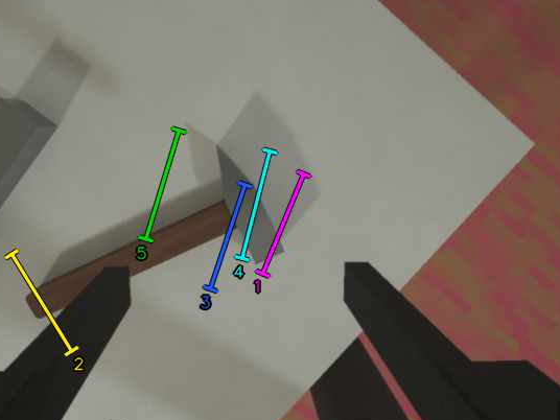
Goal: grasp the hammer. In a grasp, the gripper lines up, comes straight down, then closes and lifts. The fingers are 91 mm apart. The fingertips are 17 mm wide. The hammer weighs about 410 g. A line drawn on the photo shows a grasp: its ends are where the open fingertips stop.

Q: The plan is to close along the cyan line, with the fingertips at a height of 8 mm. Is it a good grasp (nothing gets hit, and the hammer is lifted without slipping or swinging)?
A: Yes.
